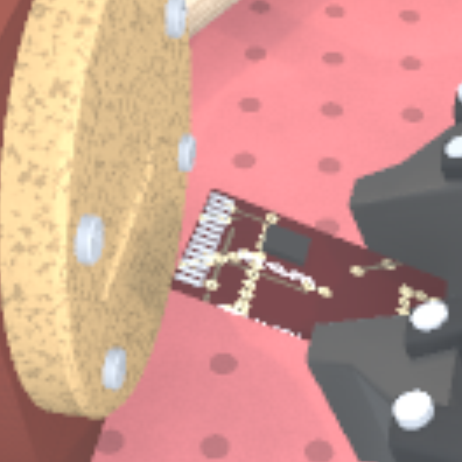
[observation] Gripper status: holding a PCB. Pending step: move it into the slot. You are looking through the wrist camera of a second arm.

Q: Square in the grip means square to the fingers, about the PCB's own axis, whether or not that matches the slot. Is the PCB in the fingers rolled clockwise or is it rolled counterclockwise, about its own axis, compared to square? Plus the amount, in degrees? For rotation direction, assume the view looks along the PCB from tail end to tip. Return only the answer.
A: clockwise, 10°

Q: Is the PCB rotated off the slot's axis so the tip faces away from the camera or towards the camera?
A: towards

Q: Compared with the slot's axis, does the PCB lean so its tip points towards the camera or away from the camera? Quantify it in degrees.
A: towards, 8°

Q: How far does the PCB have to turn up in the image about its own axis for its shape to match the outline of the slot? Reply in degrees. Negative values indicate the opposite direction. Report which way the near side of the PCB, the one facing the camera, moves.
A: -14

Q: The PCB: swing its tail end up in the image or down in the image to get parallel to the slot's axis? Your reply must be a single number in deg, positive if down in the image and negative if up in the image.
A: -13
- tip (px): (191, 234)
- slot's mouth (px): (129, 216)
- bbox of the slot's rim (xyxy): [101, 142, 153, 296]
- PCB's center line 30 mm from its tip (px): (382, 308)
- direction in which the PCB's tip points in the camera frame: [-0.93, -0.34, -0.14]
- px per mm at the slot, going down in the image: 7.1
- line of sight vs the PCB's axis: 87°
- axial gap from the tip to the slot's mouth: 9 mm
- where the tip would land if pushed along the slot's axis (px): (131, 226)
